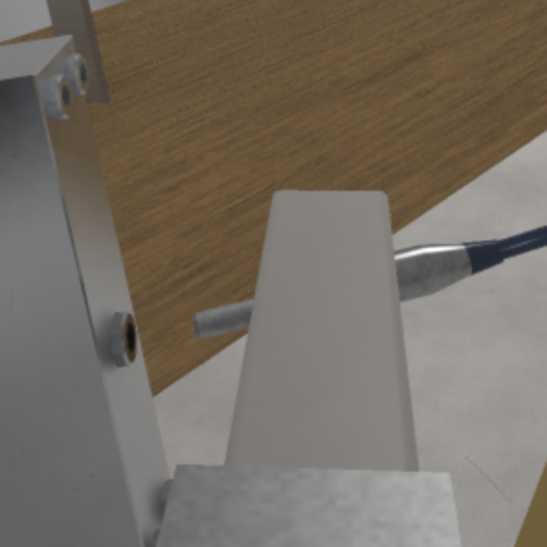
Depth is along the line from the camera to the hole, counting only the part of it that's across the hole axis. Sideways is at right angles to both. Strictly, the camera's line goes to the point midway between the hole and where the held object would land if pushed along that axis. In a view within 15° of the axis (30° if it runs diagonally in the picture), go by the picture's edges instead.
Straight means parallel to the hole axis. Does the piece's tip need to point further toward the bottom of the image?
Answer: No

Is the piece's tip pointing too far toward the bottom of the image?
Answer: Yes

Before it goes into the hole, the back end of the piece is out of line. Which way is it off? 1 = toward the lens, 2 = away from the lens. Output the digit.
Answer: 2

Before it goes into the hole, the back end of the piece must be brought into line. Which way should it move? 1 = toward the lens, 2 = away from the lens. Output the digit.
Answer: 1

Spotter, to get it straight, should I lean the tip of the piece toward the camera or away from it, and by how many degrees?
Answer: Away from the camera, 10°
